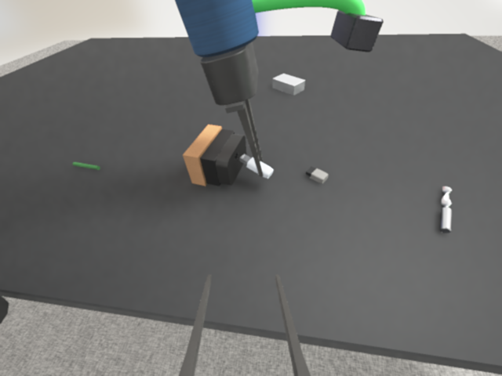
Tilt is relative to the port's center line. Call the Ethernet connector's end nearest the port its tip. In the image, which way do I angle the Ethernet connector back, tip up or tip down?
Tip down

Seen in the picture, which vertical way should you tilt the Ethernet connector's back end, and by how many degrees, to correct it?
Up, 19.2°
